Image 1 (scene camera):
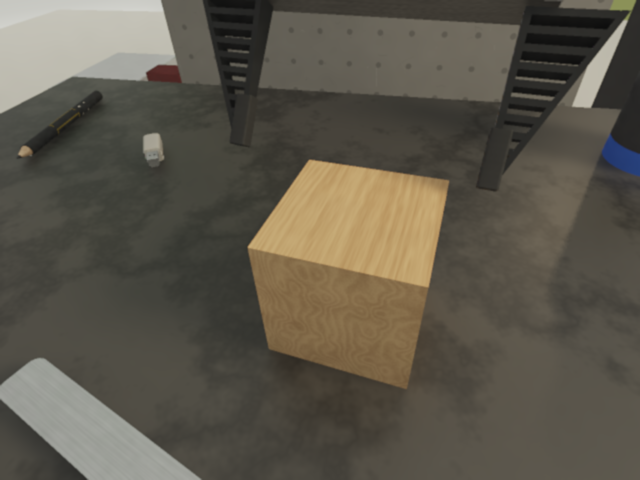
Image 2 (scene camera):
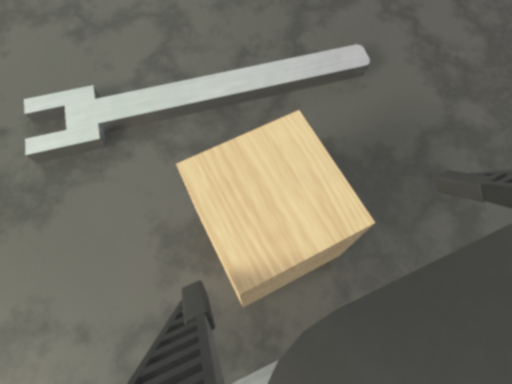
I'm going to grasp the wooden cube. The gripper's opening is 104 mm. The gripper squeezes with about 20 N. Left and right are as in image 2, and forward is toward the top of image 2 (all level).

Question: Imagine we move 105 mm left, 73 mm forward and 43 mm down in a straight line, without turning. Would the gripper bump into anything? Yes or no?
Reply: Yes
